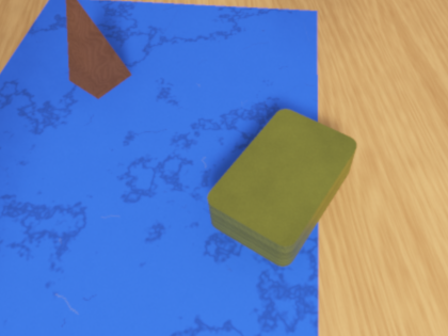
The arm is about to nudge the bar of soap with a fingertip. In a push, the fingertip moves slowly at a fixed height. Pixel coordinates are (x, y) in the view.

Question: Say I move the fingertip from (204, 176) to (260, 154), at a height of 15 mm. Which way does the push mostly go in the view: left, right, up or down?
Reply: right

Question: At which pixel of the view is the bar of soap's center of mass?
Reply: (284, 181)

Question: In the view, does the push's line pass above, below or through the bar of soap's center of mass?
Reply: Above it

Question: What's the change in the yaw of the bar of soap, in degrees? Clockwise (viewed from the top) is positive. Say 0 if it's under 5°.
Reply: 15
